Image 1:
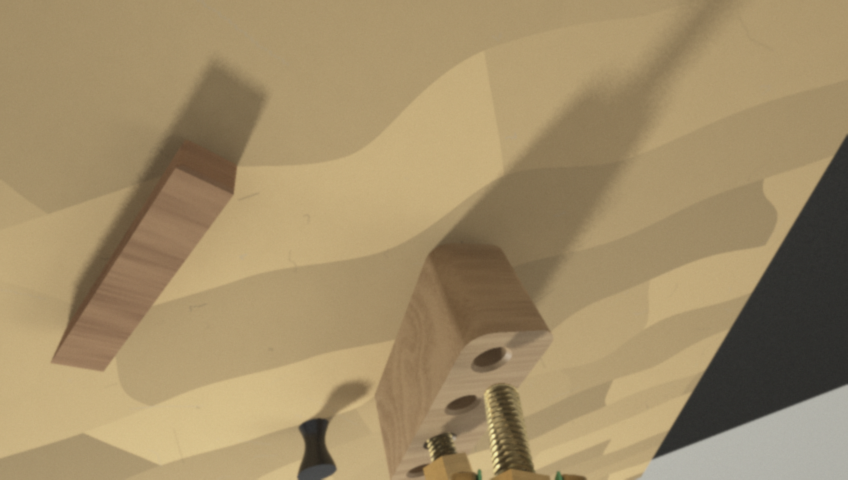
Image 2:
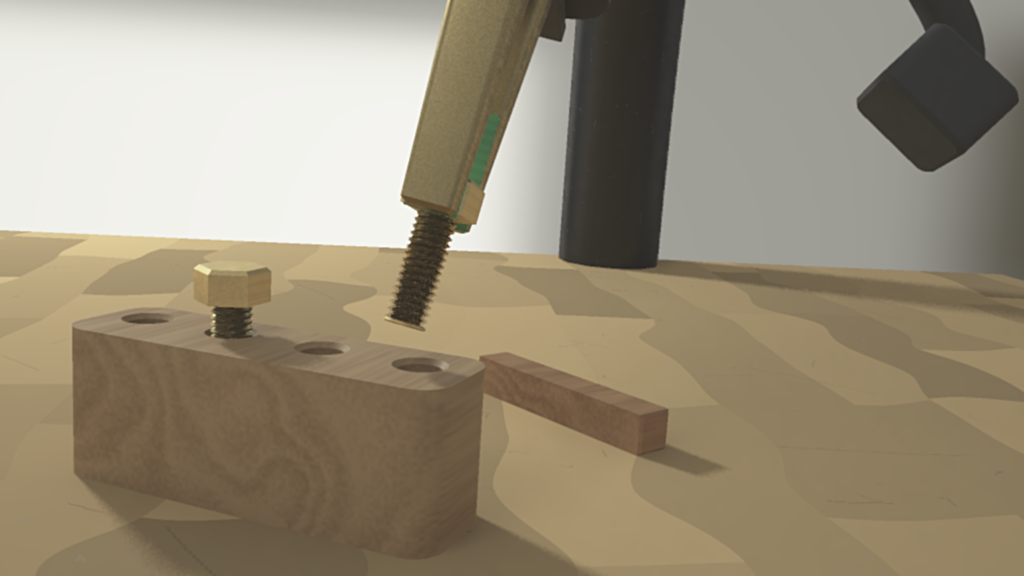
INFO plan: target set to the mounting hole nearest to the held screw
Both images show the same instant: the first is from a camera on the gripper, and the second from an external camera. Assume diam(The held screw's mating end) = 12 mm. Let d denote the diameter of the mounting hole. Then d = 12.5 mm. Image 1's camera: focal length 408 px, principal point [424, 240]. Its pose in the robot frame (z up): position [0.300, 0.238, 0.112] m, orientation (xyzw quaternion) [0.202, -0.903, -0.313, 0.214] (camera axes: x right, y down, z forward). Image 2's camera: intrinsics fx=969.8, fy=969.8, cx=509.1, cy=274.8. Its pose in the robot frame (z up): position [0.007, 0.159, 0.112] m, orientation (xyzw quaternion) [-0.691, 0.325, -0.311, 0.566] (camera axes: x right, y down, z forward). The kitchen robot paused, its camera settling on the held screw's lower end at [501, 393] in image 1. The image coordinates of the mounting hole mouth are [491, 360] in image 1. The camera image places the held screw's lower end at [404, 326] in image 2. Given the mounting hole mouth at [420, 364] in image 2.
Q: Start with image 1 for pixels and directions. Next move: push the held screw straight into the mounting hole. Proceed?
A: Not yet. Tilt the held screw's rear end 12° to the right and 16° further from the camera, pivoting on its tip. Shift the held screw 1.6 mm to the right and 4.5 mm nearer to the camera. Then guide it straight in.
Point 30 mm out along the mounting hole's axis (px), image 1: [529, 447]
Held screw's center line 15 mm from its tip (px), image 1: [507, 434]
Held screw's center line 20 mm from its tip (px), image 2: [425, 254]
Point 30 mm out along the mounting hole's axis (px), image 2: [425, 253]
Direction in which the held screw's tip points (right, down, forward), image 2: [-0.28, 0.96, -0.10]
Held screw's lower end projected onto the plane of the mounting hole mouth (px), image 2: [402, 363]
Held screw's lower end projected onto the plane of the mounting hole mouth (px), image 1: [489, 367]
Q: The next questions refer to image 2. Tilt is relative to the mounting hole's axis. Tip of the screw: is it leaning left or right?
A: Left.
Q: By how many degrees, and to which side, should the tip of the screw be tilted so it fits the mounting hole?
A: 14° to the right
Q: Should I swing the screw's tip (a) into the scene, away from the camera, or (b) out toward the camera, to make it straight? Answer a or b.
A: a
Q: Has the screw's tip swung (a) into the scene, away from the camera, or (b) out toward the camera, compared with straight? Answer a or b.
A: b
